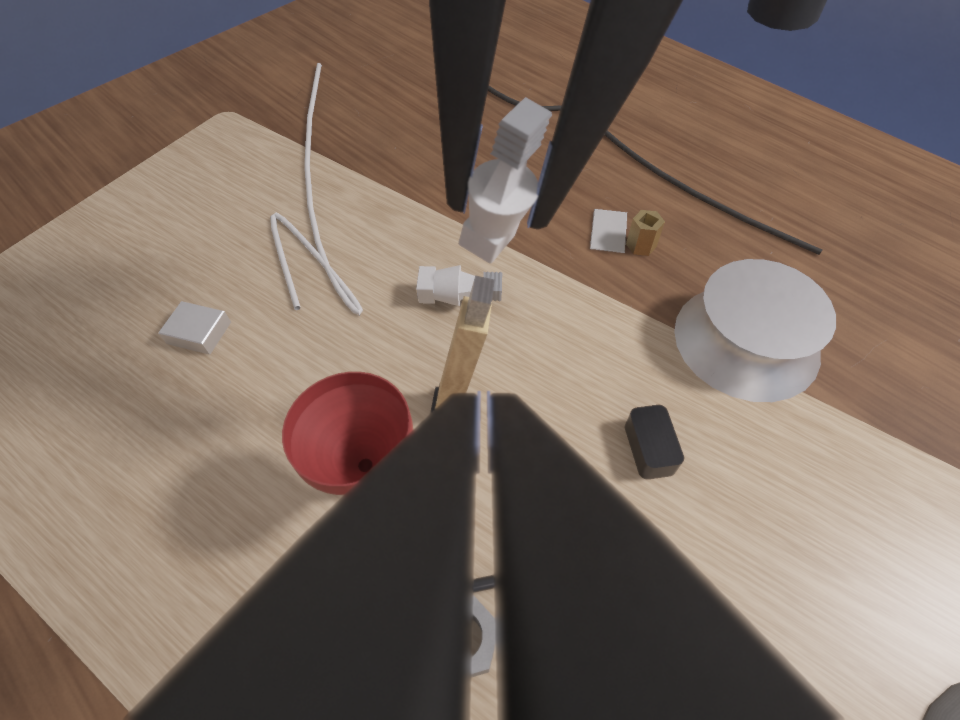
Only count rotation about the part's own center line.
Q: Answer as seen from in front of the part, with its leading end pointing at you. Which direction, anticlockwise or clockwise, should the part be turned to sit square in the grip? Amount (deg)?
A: 24 deg clockwise
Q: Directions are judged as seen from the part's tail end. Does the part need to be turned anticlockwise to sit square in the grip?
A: yes
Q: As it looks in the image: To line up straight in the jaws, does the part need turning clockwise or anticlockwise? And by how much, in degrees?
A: 24 deg anticlockwise
